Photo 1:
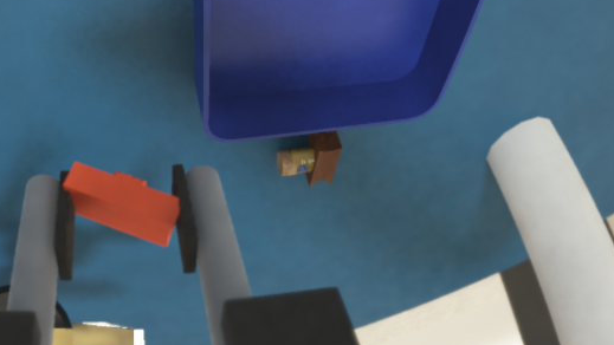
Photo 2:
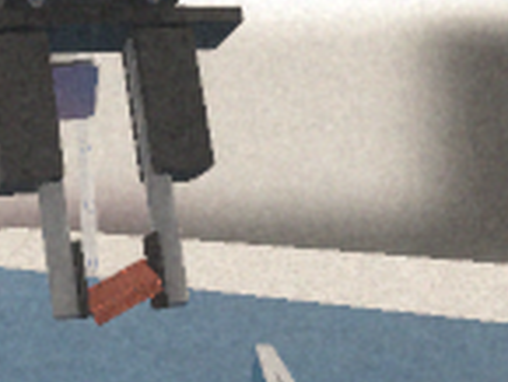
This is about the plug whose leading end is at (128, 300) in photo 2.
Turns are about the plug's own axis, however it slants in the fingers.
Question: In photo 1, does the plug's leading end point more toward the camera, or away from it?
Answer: away

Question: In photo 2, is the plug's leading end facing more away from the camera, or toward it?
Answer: toward

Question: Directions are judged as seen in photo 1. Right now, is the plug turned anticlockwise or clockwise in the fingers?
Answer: clockwise

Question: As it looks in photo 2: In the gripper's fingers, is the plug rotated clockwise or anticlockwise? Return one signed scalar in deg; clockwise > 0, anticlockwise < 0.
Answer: -24.9
